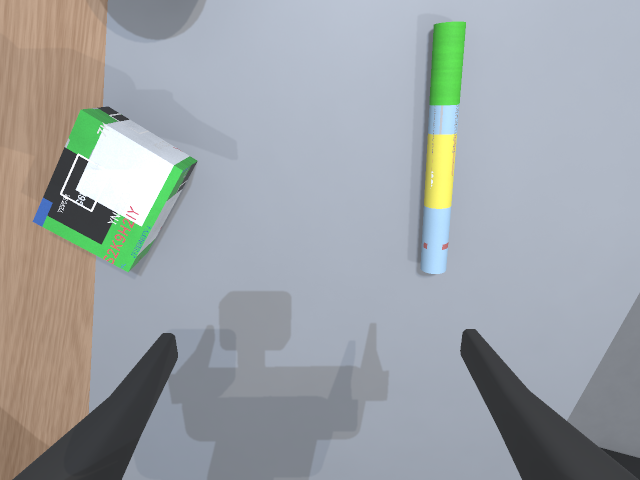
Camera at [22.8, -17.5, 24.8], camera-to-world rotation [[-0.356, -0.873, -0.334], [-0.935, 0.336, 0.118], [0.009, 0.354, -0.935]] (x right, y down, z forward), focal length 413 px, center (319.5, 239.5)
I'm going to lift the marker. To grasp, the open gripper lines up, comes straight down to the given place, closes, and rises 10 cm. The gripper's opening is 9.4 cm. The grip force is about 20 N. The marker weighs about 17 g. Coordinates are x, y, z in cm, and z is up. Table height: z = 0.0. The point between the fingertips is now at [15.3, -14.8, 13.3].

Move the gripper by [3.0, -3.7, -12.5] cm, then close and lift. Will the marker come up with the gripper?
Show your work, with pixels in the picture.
Open fingertips: [278, 156] and [441, 154]
Their height above the table: 0.8 cm
Way in: a finger hits the marker at [444, 163].
Answer: No.

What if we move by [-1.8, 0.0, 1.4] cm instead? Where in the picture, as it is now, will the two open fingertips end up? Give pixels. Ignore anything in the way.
[188, 417] and [490, 413]

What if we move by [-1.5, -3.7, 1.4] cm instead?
[296, 373] and [608, 369]

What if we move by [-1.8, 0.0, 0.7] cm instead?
[195, 399] and [480, 395]

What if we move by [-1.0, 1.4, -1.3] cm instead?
[166, 357] and [418, 353]

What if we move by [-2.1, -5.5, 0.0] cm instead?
[354, 345] and [636, 341]

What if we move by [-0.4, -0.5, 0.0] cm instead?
[195, 351] and [478, 347]
